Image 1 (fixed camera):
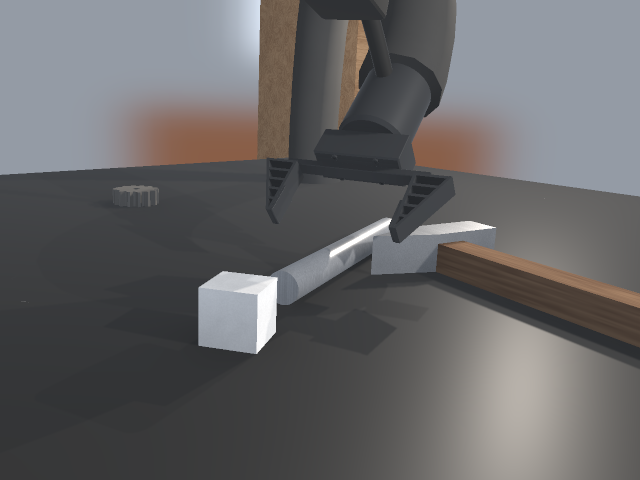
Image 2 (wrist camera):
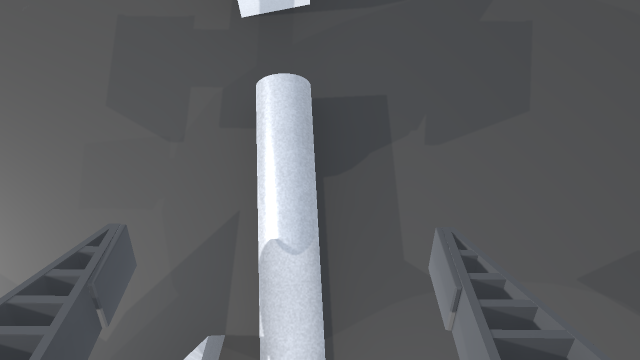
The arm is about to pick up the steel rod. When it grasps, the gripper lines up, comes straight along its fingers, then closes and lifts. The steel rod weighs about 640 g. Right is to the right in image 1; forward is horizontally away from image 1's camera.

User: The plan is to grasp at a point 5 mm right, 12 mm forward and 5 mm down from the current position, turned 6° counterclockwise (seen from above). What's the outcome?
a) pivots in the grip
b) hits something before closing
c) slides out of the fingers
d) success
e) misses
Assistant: e
